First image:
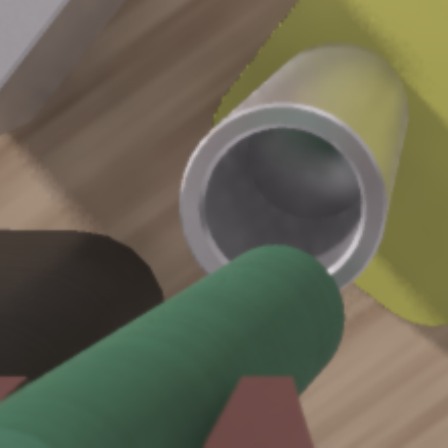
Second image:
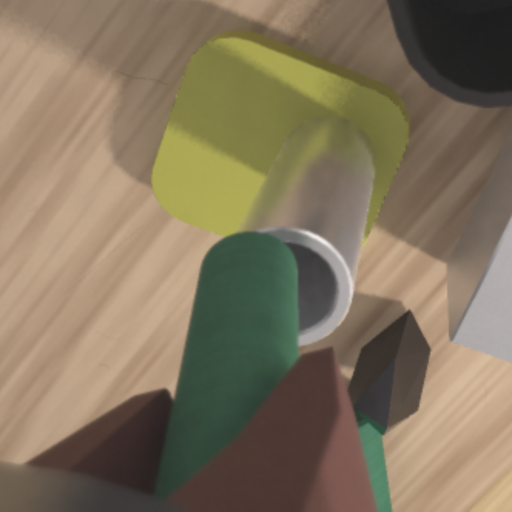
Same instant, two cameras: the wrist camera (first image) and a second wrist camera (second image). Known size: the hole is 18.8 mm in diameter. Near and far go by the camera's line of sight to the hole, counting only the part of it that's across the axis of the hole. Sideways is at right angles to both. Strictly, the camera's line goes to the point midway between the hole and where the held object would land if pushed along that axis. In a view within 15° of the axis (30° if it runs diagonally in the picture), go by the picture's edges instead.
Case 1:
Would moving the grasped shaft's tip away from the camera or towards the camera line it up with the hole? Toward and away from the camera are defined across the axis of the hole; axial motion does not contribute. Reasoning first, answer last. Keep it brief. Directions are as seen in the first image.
The first image: tip at (280, 312), hole at (282, 206)
The second image: tip at (249, 269), hole at (283, 289)
Let g be the gap along the axis, d the offset away from the first image's camera, and s the offset to the right in the first image
s ≈ 5.2 mm
In the first image it looks 10.1 mm out along the axis: 0.3 g + 0.95 d - 0.06 s = 10.1
In the second image it looks -1.6 mm out along the axis: 0.55 g - 0.83 d + 0.13 s = -1.6
Solving: g = 8.4 mm, d = 8.3 mm
=> Towards

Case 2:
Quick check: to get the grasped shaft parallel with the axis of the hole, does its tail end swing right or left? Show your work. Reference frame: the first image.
Tip at (280, 312)
30 mm back along its center line: (169, 406)
If it were straight, that would be at (224, 441)
The difference has a component of 64.7 px left
At about 11.79 px/mm, that's 64.7 / 11.79 = 5.5 mm
Its tail end leans asin(5.5 / 30) = 11° that way, so its tip points right
=> Right

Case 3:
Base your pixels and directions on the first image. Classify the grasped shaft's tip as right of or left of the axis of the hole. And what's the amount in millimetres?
Right, 5.2 mm
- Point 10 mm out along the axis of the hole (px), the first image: (268, 231)
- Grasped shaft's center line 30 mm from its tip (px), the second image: (238, 397)
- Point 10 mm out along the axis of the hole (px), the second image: (272, 322)
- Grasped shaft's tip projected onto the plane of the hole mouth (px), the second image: (260, 244)
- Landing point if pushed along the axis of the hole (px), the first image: (291, 287)
